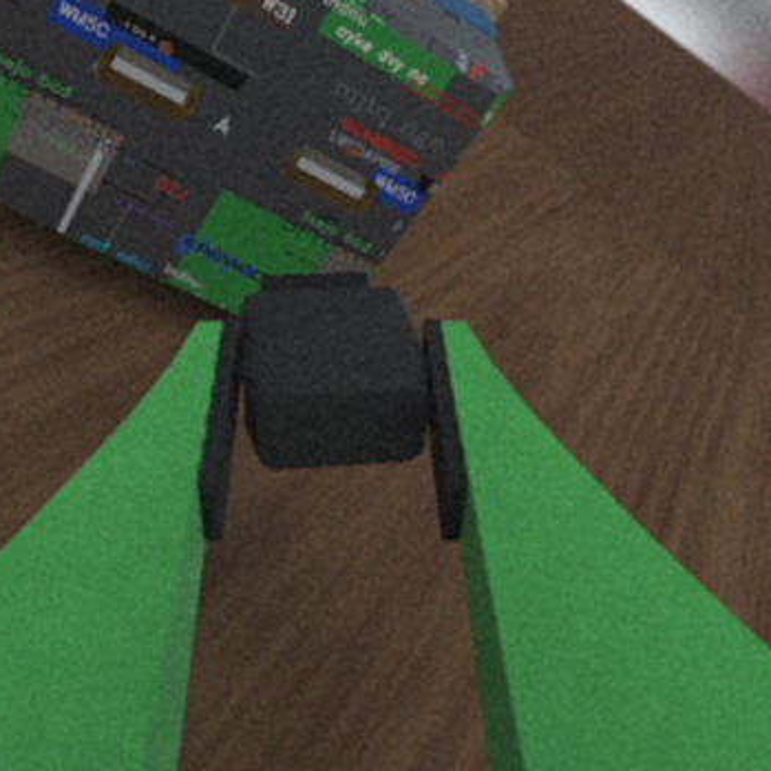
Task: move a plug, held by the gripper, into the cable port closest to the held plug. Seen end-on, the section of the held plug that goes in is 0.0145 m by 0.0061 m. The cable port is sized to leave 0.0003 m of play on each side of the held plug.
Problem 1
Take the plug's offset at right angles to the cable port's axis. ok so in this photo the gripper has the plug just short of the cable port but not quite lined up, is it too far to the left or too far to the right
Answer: too far to the left
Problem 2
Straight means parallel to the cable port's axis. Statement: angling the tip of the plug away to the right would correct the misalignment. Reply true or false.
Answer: true
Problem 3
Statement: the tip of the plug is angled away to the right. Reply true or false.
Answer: false
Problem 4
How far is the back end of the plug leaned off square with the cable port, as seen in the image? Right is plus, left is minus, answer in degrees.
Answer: 6.3°
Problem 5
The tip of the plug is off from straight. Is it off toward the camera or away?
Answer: away
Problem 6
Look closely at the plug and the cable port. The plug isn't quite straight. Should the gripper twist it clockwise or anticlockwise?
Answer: clockwise
